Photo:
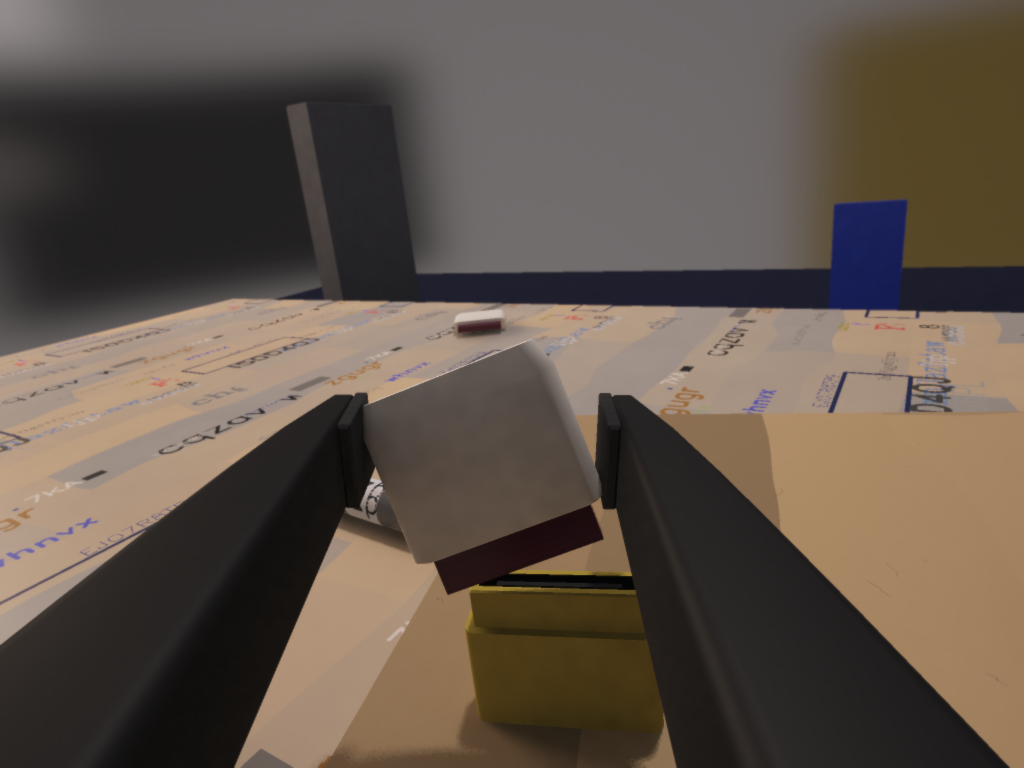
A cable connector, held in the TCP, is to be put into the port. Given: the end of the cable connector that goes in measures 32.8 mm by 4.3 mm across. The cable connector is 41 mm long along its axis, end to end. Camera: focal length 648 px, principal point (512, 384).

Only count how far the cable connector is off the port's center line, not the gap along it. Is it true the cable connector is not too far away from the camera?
Yes

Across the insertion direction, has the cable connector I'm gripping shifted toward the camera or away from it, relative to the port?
It has shifted toward the camera.

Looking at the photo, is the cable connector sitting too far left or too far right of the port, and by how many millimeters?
Too far left, 6 mm

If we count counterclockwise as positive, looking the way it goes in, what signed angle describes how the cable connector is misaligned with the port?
9.6°

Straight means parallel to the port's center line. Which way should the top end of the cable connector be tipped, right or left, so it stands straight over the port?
It should be tipped right.

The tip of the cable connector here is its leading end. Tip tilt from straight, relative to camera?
13.8° toward the camera.

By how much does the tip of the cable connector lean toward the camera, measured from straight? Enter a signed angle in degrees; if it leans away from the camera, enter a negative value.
13.8°
